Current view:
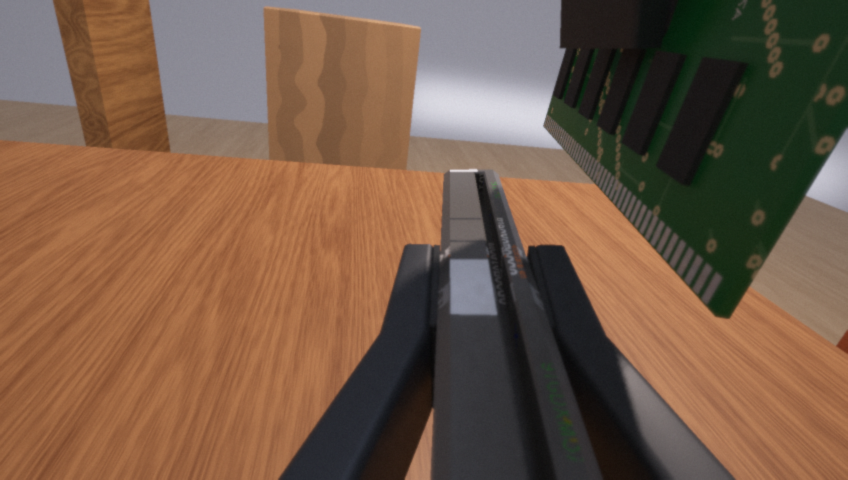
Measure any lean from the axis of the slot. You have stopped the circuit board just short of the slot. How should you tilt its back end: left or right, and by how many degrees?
Left, 11°

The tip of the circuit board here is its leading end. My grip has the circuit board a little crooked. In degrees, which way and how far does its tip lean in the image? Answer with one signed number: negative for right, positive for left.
11°

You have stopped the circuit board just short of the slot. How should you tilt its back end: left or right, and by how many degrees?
Left, 11°

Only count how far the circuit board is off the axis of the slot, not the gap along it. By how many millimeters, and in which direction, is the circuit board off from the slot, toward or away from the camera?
18 mm away from the camera

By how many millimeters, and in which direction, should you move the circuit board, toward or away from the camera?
18 mm toward the camera

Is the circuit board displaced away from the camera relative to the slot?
Yes

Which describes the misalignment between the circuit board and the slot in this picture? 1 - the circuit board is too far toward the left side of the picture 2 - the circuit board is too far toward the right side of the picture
2

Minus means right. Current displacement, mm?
-17 mm
